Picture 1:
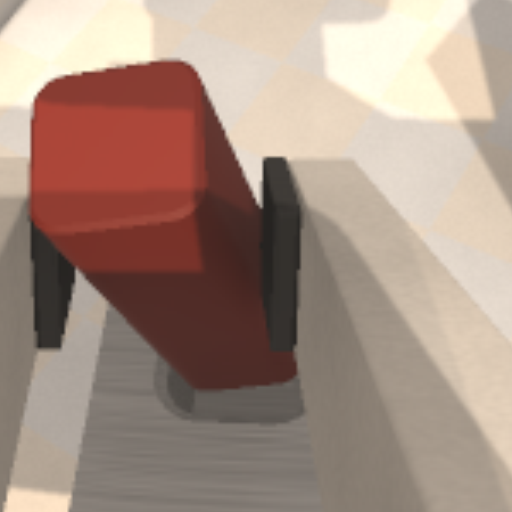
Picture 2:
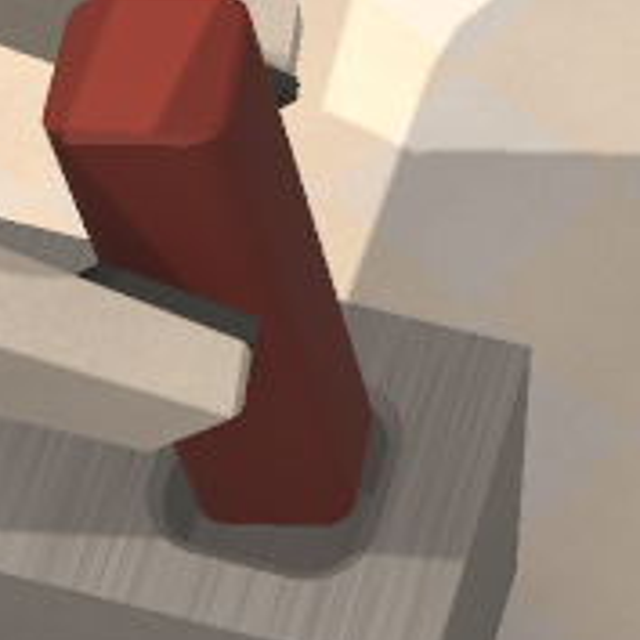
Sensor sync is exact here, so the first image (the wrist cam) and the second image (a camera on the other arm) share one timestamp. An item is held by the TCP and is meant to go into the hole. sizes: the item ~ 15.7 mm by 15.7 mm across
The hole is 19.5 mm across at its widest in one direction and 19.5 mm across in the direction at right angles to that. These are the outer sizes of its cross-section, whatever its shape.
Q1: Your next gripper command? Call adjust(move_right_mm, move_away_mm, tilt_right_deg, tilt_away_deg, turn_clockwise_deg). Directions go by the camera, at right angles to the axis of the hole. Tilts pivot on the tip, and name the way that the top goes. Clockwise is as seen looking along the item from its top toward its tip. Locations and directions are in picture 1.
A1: adjust(-0.4, -1.1, 6, 9, 8)

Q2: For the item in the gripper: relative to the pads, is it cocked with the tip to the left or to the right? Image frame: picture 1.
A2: Right

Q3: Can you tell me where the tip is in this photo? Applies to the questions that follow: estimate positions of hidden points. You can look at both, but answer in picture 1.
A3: (241, 332)

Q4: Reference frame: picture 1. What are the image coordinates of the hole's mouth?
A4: (242, 345)

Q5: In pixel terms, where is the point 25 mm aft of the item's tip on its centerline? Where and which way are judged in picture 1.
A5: (198, 269)

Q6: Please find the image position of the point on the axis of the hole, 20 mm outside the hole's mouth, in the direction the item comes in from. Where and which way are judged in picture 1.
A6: (219, 270)

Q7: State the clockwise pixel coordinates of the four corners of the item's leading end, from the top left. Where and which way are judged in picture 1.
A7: (185, 287), (291, 274), (300, 378), (189, 390)

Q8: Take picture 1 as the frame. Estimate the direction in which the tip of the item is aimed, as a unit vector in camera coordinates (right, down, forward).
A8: [0.22, 0.56, 0.80]

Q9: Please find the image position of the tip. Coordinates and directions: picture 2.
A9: (286, 459)

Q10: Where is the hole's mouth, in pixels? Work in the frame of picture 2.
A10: (275, 465)

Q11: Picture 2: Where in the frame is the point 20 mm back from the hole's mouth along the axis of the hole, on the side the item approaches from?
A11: (267, 358)

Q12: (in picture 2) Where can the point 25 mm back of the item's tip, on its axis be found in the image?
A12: (230, 302)

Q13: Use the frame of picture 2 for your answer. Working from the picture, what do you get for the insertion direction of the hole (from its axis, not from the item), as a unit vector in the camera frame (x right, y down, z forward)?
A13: [-0.01, 0.40, 0.91]

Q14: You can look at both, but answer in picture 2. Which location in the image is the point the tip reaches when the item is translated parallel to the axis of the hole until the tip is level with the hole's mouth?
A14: (286, 468)

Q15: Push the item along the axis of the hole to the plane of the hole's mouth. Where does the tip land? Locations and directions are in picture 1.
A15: (243, 338)

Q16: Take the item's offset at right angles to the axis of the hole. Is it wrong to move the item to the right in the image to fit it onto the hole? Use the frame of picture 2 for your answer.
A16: Yes

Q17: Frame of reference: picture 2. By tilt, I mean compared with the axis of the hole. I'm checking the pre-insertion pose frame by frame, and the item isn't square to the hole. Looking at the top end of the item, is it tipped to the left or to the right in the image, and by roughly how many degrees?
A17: To the left, about 9°

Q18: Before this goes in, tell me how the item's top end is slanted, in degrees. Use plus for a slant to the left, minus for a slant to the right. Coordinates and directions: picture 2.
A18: +9°
